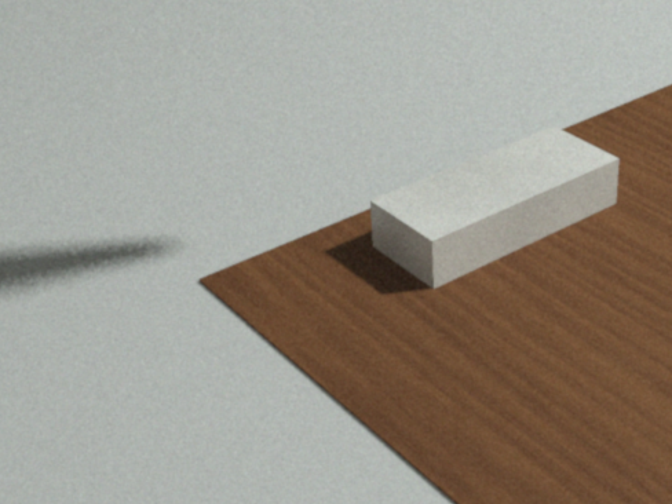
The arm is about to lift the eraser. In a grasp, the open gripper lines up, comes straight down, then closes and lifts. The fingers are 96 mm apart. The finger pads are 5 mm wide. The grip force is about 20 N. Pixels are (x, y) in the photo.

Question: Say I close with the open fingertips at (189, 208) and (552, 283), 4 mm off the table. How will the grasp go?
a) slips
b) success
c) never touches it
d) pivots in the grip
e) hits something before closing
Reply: a
